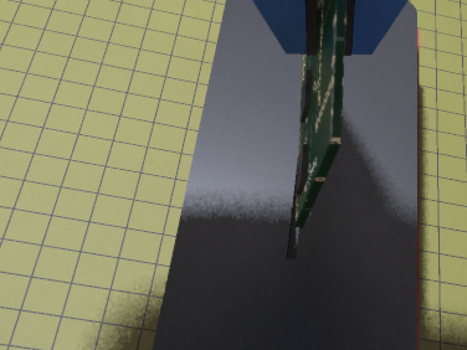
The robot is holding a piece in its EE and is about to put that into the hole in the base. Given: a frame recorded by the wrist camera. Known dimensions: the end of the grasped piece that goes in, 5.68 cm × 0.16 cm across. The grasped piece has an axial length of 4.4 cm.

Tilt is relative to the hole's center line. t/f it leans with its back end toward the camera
true
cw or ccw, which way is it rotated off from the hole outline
ccw
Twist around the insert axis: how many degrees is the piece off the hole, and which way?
4°, counterclockwise
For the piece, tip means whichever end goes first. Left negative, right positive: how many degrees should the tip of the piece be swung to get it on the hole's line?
6°
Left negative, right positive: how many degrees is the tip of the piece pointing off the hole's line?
-6°
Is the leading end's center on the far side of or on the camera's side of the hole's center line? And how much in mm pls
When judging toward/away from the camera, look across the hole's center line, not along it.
0 mm
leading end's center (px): (305, 92)
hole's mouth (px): (302, 153)
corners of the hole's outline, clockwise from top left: (308, 66), (315, 67), (295, 257), (286, 256)
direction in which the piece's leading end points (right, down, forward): [-0.15, 0.19, 0.97]
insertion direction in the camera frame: [-0.06, 0.52, 0.85]
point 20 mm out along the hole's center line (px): (305, 85)
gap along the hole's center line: 18 mm
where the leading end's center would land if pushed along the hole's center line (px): (302, 153)
